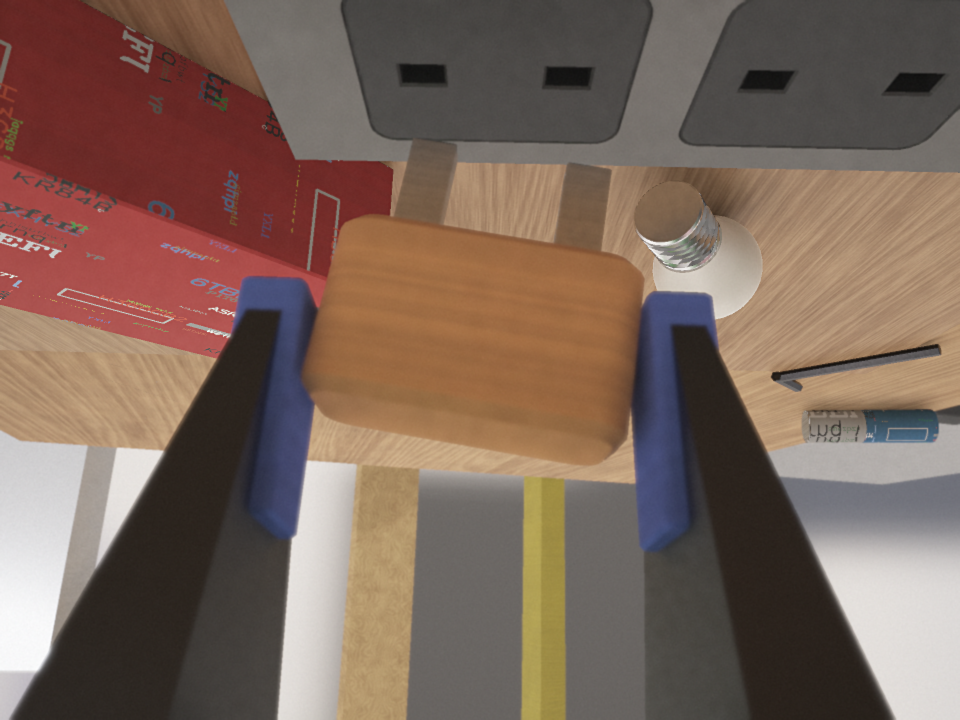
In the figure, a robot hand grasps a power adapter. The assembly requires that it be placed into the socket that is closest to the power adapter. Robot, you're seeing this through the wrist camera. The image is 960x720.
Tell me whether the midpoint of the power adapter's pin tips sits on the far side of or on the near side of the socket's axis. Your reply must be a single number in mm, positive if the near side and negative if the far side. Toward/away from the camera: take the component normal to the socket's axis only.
+1.1
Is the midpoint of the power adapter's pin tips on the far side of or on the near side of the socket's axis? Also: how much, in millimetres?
1.1 mm to the near side
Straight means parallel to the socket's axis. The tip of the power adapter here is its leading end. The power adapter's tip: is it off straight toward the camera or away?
Away, by 3°.
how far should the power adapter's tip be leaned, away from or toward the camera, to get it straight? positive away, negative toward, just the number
-3°
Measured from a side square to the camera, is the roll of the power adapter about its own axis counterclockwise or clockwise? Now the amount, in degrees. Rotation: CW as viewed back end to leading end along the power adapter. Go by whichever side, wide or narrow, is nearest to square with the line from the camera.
3 degrees counterclockwise
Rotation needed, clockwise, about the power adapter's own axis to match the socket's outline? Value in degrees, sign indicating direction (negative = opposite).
-1
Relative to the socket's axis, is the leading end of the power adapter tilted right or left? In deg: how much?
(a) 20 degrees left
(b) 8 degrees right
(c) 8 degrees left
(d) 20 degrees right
b
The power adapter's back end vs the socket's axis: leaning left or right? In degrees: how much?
8 degrees left
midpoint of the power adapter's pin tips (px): (511, 159)
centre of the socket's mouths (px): (495, 77)
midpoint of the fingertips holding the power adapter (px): (476, 311)
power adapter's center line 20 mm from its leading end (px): (488, 283)
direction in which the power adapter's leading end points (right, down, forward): [0.17, -0.93, 0.34]
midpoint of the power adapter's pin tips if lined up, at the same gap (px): (492, 163)
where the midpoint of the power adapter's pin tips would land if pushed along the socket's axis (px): (513, 72)
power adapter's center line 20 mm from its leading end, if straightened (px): (509, 288)
